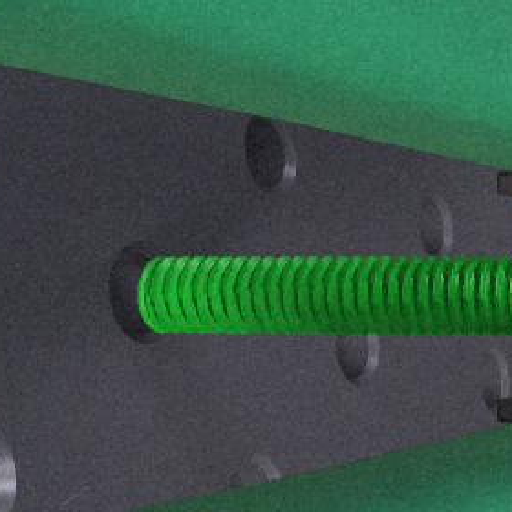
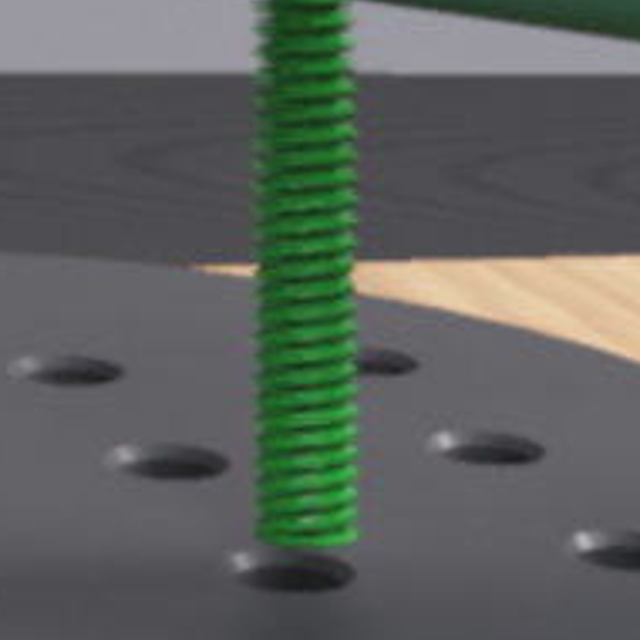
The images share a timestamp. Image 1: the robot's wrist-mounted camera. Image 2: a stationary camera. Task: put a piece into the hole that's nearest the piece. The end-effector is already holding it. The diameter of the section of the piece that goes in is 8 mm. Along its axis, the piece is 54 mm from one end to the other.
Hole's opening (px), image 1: (145, 292)
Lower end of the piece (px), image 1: (159, 294)
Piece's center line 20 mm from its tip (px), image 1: (342, 295)
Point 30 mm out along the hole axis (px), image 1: (408, 271)
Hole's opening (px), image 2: (287, 570)
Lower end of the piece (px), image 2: (305, 538)
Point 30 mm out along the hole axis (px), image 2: (305, 168)
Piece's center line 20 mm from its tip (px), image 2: (304, 268)
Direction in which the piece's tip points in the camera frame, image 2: [-0.03, 0.92, 0.39]
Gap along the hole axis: 2.6 mm
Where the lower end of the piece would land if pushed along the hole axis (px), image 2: (303, 571)
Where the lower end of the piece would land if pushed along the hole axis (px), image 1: (137, 296)
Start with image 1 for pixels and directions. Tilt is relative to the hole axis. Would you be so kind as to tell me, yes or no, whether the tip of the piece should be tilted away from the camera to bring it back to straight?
Yes
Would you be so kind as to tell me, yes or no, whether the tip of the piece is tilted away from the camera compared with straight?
No
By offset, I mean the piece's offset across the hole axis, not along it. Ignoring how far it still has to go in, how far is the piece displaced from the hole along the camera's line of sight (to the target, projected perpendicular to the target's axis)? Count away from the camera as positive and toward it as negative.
-1.2 mm
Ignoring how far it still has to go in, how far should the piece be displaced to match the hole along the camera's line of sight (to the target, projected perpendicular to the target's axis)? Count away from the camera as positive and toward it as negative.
+1.2 mm
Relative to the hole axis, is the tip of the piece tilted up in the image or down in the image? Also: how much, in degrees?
Up, 4.4°
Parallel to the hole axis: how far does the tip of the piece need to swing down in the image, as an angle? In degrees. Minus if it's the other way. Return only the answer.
4.4
